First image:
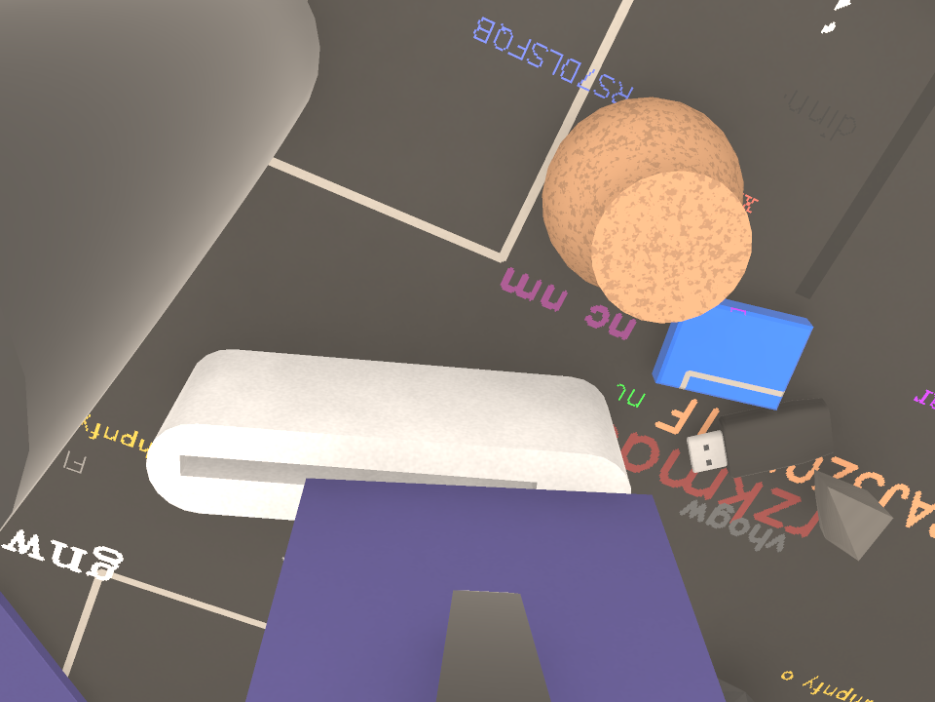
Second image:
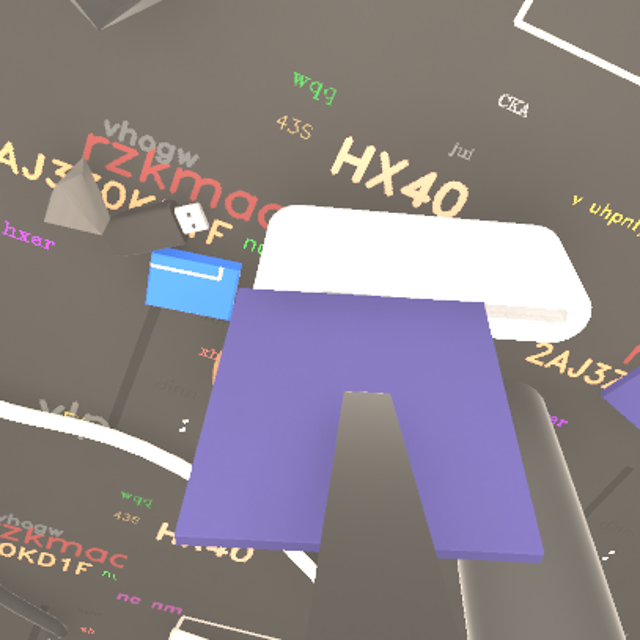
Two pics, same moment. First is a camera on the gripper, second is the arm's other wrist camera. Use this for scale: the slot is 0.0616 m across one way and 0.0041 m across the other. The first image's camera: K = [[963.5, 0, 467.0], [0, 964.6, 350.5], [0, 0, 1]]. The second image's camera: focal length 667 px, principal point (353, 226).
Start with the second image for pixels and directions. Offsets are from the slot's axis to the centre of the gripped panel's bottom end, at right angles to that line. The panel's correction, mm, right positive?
20.4 mm

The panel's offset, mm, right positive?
-20.4 mm

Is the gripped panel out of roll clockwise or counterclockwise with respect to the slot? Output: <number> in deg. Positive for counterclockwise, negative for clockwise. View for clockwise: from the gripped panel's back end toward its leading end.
2

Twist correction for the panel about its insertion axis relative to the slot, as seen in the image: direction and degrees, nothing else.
clockwise 2°

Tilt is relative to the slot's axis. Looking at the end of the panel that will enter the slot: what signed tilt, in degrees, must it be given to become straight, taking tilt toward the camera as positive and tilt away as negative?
-2°

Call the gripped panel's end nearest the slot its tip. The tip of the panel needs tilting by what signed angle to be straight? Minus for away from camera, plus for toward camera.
-2°

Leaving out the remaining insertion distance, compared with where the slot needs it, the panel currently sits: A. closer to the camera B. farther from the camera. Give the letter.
A

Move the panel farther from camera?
Yes

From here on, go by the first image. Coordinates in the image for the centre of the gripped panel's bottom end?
(479, 492)

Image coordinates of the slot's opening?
(359, 479)

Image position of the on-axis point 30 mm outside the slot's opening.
(340, 592)

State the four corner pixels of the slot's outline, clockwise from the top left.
(179, 455), (537, 482), (534, 502), (180, 475)

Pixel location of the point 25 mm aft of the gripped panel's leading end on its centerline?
(483, 580)

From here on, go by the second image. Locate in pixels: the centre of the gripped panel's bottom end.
(361, 298)

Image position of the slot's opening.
(445, 307)

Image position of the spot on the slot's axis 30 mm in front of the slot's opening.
(461, 393)

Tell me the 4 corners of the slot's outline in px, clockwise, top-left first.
(322, 290), (569, 310), (564, 323), (321, 304)

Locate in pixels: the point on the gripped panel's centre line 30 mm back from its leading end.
(360, 388)

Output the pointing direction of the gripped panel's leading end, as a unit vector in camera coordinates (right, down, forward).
[0.01, -0.53, 0.84]

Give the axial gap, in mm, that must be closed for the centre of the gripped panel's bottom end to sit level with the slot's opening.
0.3 mm

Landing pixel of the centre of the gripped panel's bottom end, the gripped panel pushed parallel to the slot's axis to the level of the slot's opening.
(361, 298)

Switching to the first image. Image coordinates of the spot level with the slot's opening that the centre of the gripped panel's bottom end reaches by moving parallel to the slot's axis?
(479, 491)
